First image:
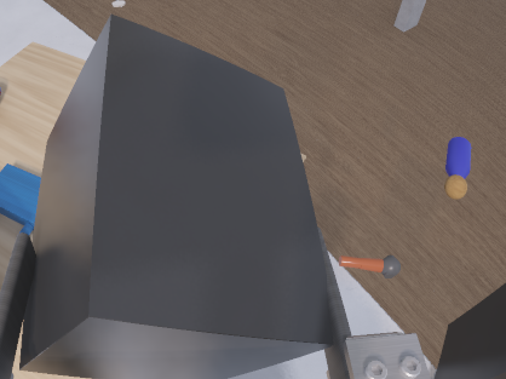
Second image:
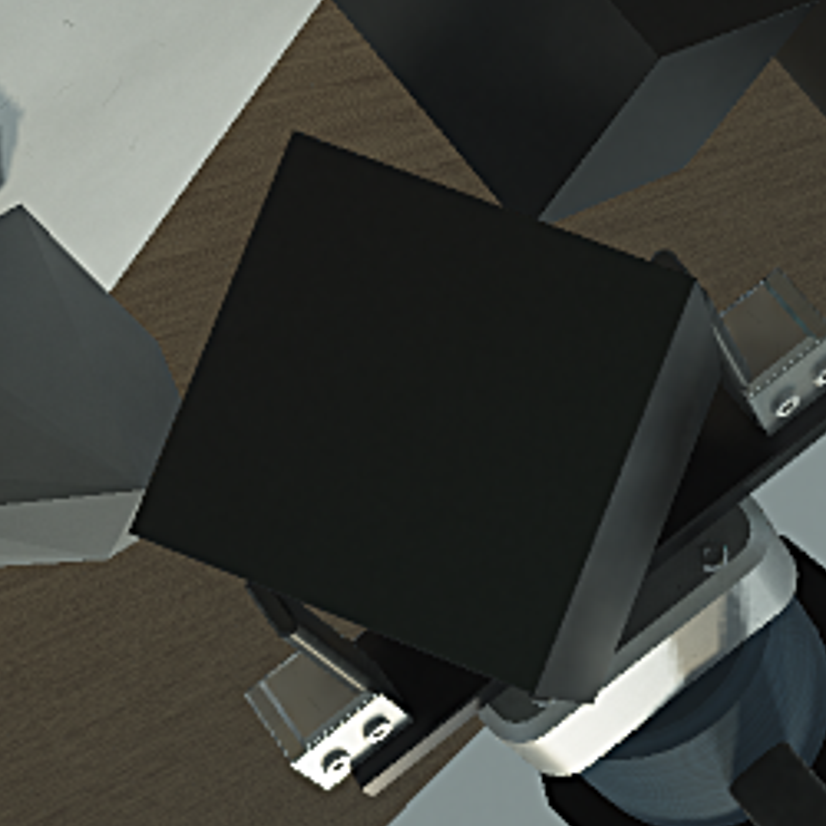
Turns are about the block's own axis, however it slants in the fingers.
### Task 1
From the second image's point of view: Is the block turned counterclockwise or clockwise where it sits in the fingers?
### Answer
Counterclockwise

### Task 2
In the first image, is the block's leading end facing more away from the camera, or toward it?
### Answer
Away

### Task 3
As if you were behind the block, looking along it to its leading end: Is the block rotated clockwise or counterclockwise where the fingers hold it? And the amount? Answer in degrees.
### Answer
30.2 degrees clockwise

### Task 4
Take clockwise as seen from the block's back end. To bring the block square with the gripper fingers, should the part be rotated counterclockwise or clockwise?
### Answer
Counterclockwise

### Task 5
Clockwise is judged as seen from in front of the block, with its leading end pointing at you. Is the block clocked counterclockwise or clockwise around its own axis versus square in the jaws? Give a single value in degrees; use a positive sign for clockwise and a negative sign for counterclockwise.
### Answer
-30.2
